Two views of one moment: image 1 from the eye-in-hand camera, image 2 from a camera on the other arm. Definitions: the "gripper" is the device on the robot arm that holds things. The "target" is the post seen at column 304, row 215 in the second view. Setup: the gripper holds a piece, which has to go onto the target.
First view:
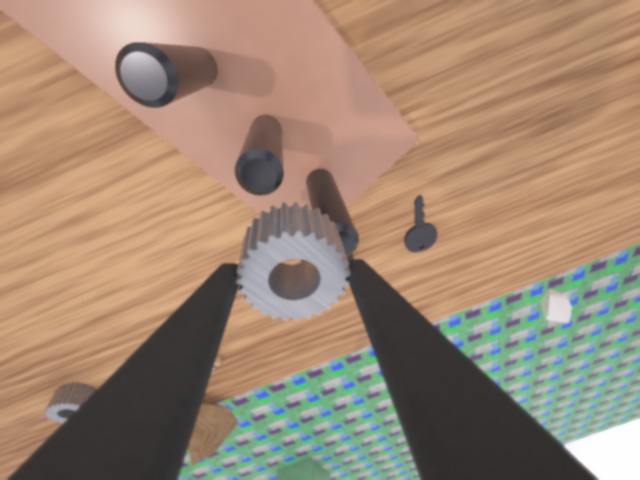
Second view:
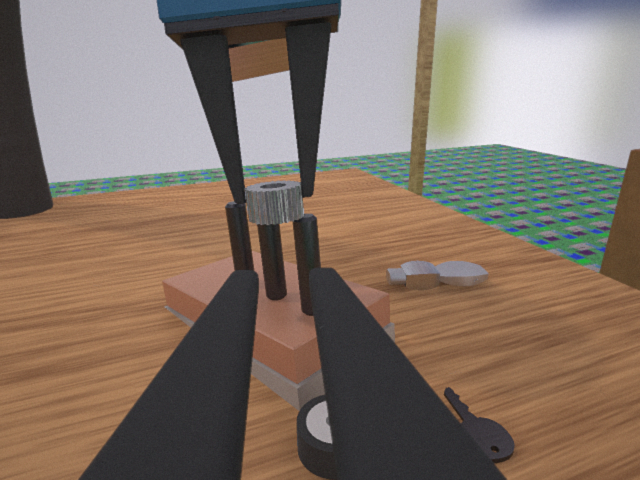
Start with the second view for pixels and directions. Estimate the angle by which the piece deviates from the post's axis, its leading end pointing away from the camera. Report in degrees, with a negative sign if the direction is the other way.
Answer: 0.0
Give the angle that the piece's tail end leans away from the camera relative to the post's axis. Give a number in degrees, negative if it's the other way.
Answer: 0.0
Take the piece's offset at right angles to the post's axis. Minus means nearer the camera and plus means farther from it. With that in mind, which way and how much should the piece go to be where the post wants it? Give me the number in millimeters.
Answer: -1.9 mm
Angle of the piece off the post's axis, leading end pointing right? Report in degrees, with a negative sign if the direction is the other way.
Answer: 0.0
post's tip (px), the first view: (339, 244)
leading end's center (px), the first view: (292, 246)
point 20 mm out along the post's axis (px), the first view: (351, 283)
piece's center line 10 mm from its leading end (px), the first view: (293, 264)
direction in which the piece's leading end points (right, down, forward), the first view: [-0.11, -0.52, 0.85]
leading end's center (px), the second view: (276, 217)
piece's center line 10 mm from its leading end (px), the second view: (274, 199)
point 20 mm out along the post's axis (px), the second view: (301, 180)
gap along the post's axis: 0.1 mm
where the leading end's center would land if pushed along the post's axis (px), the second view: (276, 217)
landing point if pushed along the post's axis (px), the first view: (292, 245)
